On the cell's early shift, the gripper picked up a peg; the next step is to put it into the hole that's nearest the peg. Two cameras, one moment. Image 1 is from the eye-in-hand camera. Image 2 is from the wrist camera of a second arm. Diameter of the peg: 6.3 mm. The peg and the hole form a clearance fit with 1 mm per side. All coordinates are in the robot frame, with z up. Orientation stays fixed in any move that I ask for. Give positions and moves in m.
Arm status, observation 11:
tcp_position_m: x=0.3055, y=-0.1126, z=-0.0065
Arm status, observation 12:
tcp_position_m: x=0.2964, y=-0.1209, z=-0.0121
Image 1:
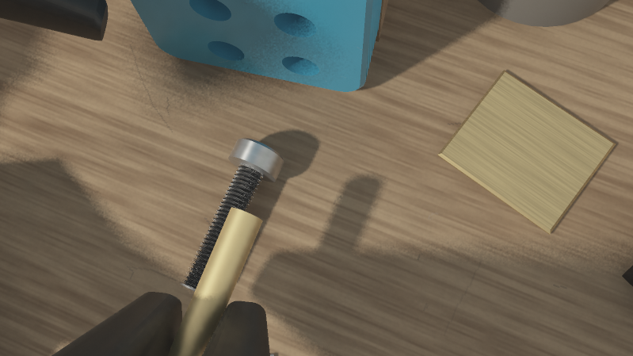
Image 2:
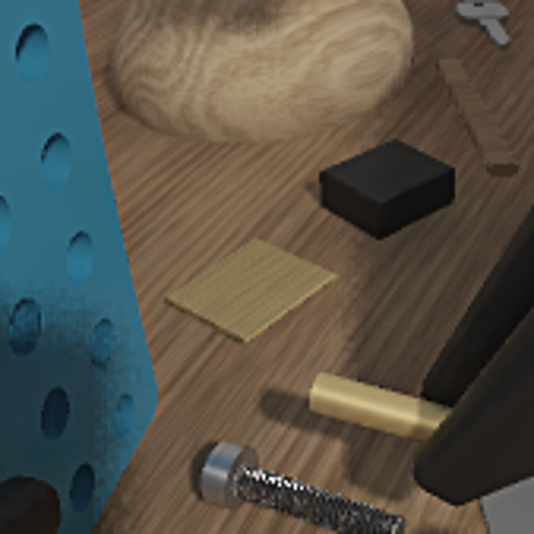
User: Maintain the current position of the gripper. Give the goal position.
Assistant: x=0.2964, y=-0.1209, z=-0.0121
